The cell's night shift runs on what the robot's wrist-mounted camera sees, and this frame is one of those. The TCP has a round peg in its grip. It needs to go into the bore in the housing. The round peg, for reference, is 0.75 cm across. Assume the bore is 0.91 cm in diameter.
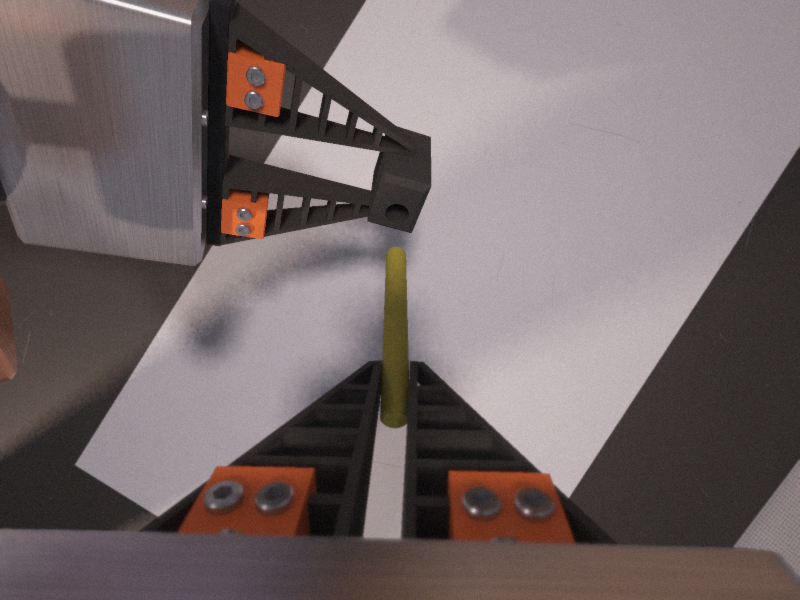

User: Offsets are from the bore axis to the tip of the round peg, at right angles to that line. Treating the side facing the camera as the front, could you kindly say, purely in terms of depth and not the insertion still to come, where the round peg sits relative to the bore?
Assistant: Behind it

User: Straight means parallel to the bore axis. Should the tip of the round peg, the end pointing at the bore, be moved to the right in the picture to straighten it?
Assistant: Yes

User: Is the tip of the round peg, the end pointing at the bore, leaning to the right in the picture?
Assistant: No

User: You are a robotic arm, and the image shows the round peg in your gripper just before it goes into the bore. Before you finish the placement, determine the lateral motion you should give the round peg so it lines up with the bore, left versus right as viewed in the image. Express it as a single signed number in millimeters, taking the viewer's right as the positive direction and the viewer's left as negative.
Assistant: -0.6 mm

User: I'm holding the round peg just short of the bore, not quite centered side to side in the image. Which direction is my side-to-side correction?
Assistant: Leftward.

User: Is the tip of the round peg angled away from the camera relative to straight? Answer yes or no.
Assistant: yes

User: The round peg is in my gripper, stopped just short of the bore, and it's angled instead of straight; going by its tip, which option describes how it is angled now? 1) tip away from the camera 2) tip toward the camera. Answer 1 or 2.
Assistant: 1

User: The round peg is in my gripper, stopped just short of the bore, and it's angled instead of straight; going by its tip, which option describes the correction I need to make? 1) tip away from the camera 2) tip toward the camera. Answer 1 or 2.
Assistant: 2
